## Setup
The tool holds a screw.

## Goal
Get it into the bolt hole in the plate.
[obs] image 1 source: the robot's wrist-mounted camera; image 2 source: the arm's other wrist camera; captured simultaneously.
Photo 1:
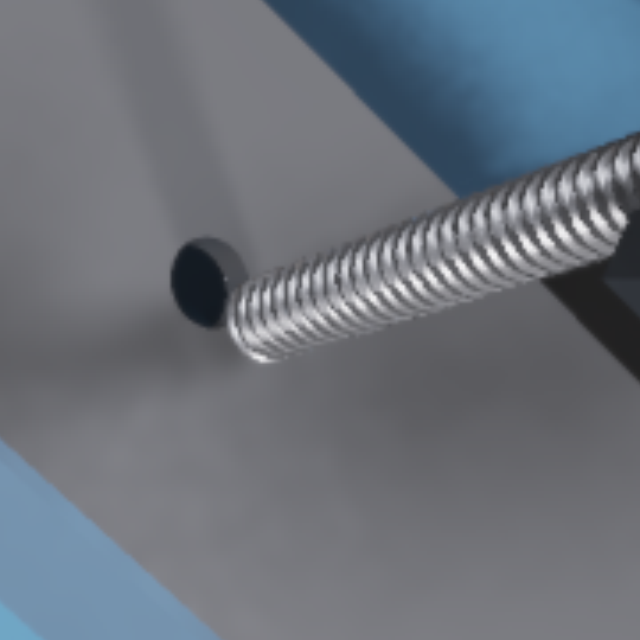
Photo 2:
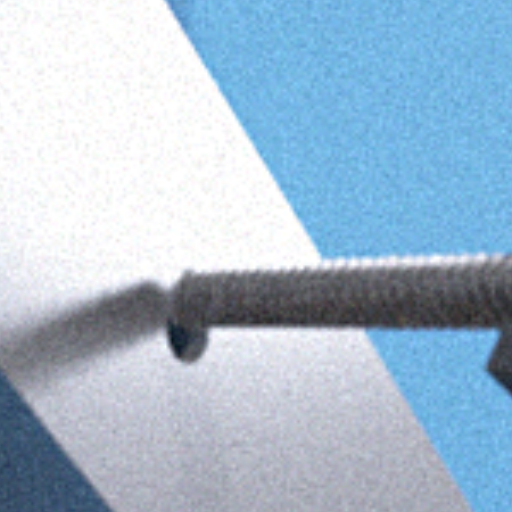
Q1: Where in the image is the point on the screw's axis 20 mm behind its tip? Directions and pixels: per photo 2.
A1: [367, 294]

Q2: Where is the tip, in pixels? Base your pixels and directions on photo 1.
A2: [260, 320]

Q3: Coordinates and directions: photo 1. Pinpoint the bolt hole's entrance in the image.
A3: [210, 282]

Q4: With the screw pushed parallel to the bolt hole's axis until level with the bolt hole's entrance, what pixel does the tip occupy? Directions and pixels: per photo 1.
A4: [243, 325]

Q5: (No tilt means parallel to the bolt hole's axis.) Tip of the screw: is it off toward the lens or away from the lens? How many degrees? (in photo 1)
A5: Toward the lens, 2°

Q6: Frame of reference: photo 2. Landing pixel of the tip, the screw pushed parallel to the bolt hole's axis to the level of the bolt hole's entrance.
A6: [172, 298]

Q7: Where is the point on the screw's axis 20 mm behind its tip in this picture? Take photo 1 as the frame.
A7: [469, 248]

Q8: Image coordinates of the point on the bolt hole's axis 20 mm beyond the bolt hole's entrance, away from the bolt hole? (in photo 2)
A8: [368, 323]

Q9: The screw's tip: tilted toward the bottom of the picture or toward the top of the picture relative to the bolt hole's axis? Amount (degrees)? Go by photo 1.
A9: 2° down

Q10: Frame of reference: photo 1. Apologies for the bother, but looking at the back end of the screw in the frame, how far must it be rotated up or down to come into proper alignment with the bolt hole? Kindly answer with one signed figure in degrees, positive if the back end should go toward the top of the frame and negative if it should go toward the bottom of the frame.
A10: -2°

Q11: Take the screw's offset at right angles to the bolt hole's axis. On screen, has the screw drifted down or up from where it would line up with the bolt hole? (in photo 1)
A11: Down

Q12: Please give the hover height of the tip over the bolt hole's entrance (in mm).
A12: 2

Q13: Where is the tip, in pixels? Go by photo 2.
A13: [187, 297]

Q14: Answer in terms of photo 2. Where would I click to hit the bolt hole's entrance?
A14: [188, 331]

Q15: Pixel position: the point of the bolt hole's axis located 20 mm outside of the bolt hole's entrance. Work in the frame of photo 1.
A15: [404, 219]

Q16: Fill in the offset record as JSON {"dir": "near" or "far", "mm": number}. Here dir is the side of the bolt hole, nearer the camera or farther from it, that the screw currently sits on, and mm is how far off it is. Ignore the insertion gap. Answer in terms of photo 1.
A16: {"dir": "far", "mm": 2}

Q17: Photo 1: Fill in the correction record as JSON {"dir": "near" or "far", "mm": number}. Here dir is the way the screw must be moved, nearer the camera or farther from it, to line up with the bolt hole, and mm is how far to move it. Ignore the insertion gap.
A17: {"dir": "near", "mm": 2}

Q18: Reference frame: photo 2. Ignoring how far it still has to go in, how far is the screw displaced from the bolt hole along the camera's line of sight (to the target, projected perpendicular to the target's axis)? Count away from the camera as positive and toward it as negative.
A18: -2 mm

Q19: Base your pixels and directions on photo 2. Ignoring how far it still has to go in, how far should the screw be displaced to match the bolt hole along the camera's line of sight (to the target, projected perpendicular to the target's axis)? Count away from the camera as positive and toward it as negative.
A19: +2 mm

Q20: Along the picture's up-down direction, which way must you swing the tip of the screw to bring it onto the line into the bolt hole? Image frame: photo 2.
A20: Downward
